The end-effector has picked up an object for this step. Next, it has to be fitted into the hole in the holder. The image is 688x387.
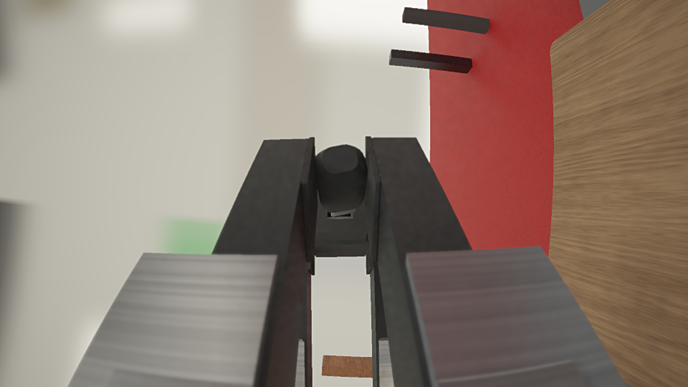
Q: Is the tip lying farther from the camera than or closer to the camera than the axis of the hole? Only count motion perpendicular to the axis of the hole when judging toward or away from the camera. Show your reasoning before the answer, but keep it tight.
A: Tip at x=341, y=204, hole at x=339, y=206
Gap along the axis ≈ 7.6 mm
Pushed straight in, it lands at x=341, y=210
Its miss has a component of 4.5 px closer to the camera
Scale that way ≈ 2.65 px/mm
Offset = 4.5 / 2.65 = 1.7 mm
So: closer
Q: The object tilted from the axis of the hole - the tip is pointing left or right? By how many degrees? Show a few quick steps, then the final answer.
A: Tip at x=341, y=204
30 mm back along its center line: x=340, y=171
If it were straight, that would be at x=340, y=171
The difference has a component of 0.4 px left
At about 3.73 px/mm, that's 0.4 / 3.73 = 0.1 mm
Its tail end leans asin(0.1 / 30) = 0° that way
So: 0°
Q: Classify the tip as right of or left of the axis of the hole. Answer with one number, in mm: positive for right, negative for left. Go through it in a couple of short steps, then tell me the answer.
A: Tip at x=341, y=204, hole at x=339, y=206
Gap along the axis ≈ 7.6 mm
Pushed straight in, it lands at x=341, y=210
Its miss has a component of 2.2 px right
Scale that way ≈ 2.77 px/mm
Offset = 2.2 / 2.77 = 0.8 mm
So: 0.8
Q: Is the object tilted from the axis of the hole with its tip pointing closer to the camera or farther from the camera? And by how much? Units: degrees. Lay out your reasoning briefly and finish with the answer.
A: If it were straight, the object would be seen about 17° from end-on
It's seen about 17° from end-on
Its tail end leans 17 - 17 = 0°
So: 0°
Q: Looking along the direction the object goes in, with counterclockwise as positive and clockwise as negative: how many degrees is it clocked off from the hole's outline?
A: 11°
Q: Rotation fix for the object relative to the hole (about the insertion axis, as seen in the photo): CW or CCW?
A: CW
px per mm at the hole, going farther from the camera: 2.6
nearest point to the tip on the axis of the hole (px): x=338, y=200
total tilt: 0°
